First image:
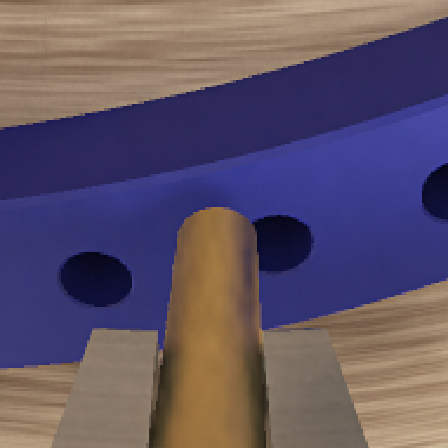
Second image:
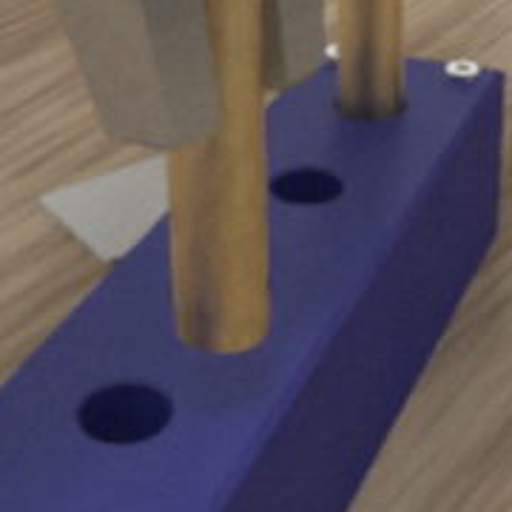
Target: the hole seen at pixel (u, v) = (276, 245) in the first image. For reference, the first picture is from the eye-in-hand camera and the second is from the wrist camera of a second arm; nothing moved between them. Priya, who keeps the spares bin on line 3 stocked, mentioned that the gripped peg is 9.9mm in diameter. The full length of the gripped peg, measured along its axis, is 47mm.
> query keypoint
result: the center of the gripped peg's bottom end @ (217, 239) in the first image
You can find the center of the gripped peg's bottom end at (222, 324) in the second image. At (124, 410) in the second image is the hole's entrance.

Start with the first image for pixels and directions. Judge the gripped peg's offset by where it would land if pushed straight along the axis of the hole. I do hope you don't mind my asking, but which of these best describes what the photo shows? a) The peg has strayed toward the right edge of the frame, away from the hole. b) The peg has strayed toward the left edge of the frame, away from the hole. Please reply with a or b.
b
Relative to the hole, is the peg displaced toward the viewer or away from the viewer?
Toward the viewer
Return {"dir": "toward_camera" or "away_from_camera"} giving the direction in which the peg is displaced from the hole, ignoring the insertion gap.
{"dir": "toward_camera"}
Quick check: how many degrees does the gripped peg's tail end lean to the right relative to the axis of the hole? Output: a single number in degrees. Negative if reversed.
-1
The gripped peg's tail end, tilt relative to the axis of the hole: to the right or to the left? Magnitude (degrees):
Left, 1°
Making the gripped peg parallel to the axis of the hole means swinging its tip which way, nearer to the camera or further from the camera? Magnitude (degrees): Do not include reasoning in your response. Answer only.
0°
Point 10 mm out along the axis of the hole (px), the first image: (281, 283)
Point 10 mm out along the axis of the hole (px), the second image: (116, 335)
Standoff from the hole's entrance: 10.1 mm
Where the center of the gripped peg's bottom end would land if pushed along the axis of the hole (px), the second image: (226, 400)
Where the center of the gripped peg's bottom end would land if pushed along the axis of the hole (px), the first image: (216, 203)
